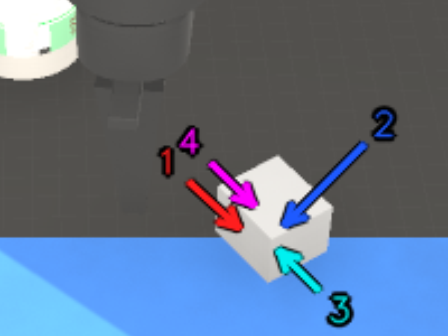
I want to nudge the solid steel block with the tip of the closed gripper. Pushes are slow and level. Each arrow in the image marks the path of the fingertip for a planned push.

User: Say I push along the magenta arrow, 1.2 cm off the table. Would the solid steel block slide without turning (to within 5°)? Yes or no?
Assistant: Yes
